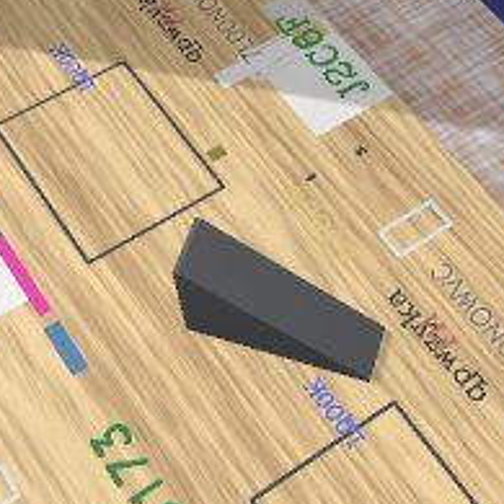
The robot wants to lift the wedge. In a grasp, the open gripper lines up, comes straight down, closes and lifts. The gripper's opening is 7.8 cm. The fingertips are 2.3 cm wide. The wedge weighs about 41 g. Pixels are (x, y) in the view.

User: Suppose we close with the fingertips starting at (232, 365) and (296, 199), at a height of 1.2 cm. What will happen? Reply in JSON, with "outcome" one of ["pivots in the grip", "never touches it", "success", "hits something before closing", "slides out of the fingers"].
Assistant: {"outcome": "success"}
